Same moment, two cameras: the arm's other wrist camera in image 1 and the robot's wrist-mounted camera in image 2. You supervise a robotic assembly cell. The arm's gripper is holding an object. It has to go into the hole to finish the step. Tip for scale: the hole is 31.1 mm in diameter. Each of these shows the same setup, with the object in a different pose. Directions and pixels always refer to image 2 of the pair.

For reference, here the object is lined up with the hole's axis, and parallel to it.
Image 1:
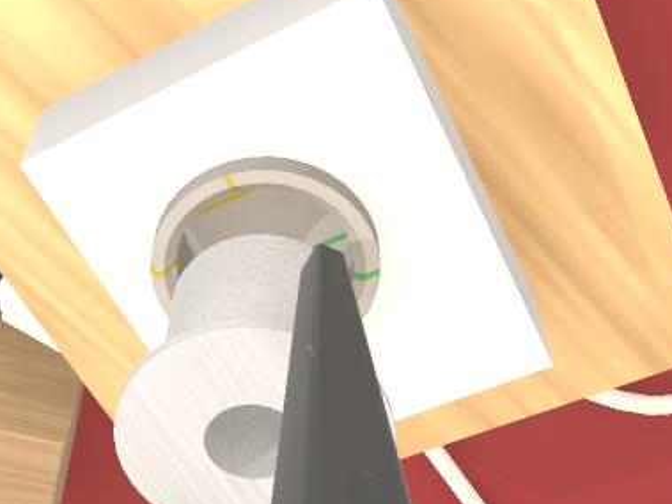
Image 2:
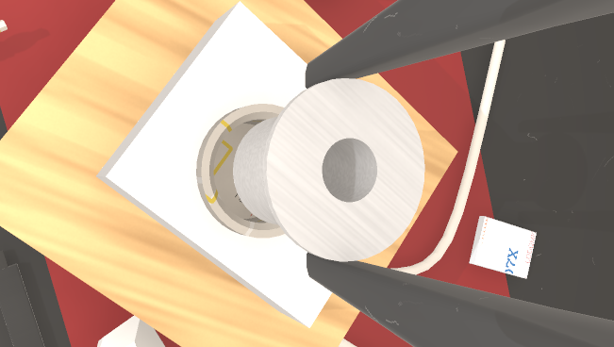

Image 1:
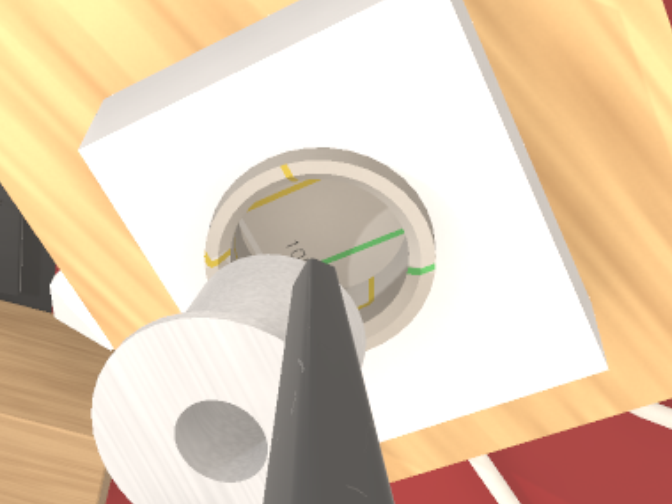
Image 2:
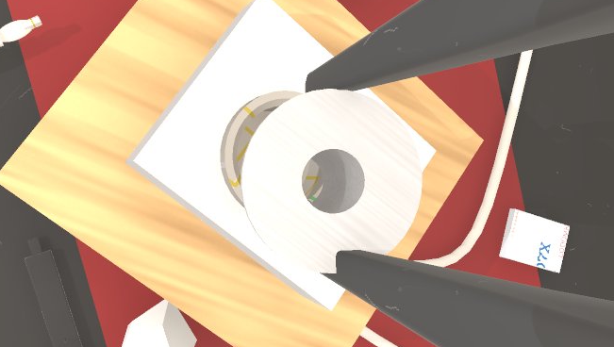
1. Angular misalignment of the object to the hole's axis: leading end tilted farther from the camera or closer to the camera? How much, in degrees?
11° farther
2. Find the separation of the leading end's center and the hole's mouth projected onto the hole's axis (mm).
14.6
